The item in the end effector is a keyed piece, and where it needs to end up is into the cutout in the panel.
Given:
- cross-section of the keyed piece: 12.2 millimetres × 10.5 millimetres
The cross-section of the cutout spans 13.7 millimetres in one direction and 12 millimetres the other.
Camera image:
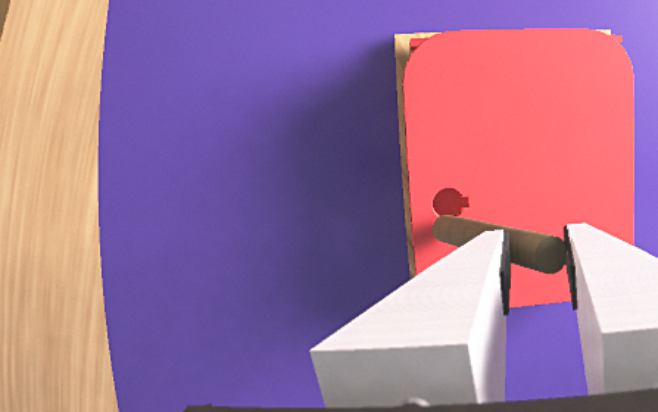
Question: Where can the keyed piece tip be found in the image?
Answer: (445, 228)
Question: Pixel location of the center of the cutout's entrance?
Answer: (448, 203)
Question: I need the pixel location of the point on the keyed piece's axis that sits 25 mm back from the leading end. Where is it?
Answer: (473, 235)
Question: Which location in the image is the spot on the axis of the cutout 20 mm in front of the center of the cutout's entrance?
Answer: (453, 215)
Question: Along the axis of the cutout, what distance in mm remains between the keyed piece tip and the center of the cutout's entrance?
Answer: Can't tell exactly when looking along the axis: roughly 0 to 14 mm. A side view would settle it.
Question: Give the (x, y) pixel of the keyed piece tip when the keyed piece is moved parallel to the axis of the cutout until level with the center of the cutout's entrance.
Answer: (444, 226)
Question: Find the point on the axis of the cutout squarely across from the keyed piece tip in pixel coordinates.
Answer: (449, 205)
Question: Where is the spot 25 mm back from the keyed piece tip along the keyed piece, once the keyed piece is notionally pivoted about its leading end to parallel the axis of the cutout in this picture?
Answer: (451, 245)
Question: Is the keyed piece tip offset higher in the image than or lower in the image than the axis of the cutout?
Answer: Lower
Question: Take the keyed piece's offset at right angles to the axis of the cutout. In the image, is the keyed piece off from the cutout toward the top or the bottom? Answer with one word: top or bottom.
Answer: bottom
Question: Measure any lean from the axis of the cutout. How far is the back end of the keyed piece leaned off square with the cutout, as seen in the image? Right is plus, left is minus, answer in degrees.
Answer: 18°
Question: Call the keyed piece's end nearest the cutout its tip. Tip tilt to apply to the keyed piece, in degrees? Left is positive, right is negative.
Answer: -18°
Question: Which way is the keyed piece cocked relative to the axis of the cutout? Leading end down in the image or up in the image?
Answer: Down
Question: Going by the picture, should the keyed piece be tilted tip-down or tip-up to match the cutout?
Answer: tip-up
